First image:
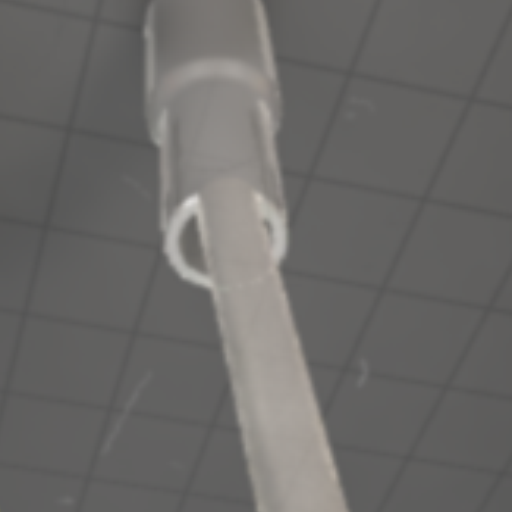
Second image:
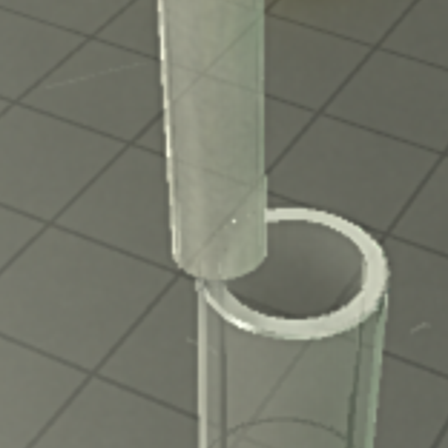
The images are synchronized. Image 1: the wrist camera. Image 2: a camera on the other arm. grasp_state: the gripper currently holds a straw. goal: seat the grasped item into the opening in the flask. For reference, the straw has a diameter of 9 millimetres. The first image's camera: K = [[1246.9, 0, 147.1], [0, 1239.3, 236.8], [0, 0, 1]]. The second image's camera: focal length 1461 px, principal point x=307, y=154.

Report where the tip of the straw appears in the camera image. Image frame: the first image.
x=226, y=203
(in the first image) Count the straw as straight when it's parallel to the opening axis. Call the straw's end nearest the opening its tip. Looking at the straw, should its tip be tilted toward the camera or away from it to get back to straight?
toward
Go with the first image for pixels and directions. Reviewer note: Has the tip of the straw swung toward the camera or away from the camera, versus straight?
The tip has swung 3° away from the camera.
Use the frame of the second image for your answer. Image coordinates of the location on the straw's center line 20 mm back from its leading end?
x=213, y=72
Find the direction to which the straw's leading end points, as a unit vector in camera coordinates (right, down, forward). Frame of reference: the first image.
[-0.08, -0.56, 0.82]
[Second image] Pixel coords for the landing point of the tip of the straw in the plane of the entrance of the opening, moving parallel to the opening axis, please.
x=219, y=255
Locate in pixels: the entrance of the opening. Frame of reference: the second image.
x=293, y=267
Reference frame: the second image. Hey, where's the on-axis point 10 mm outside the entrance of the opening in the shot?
x=297, y=187
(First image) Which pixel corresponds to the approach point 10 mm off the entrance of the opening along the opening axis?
x=230, y=285
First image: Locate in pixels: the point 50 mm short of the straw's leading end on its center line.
x=286, y=449
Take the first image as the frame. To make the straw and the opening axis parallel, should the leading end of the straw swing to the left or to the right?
Right
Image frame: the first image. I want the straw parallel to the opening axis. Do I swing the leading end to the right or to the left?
Right
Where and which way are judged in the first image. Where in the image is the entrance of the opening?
x=226, y=241
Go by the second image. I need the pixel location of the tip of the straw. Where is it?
x=219, y=250
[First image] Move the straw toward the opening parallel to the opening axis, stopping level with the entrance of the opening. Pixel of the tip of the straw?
x=226, y=201
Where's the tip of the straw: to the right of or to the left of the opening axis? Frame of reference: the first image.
Right
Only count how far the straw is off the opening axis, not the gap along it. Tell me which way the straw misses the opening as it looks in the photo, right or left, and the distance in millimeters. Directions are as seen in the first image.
Right, 1 millimeter
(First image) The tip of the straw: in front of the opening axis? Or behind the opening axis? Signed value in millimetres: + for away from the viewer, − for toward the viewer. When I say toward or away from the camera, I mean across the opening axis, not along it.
-7
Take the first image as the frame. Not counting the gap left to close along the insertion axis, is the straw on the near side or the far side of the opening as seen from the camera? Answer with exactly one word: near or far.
near
